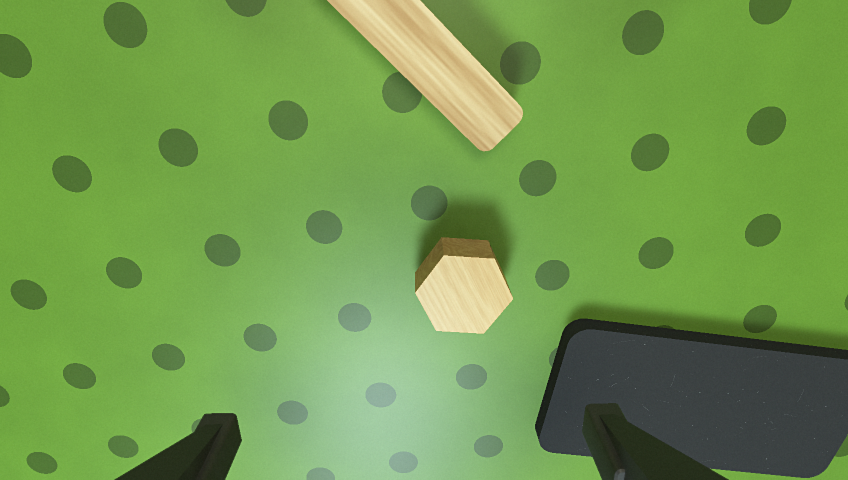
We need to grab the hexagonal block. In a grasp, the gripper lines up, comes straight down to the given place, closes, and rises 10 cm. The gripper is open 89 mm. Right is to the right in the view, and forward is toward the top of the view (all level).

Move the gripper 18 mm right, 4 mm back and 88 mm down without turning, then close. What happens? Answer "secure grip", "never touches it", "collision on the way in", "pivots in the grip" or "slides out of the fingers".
secure grip
